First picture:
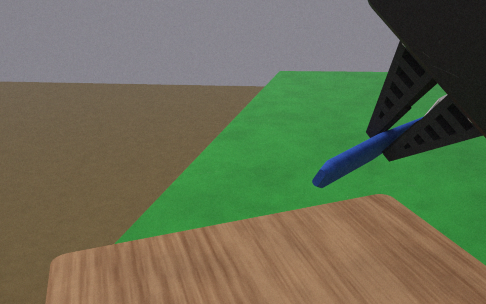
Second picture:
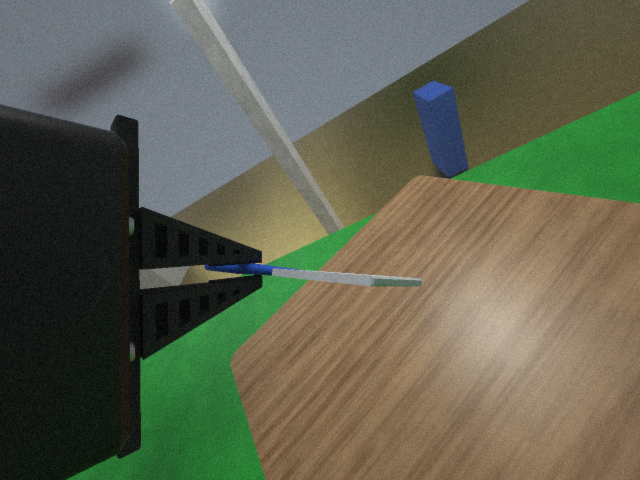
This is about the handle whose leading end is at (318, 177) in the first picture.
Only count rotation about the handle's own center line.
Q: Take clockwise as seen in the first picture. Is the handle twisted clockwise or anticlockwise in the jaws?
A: Anticlockwise
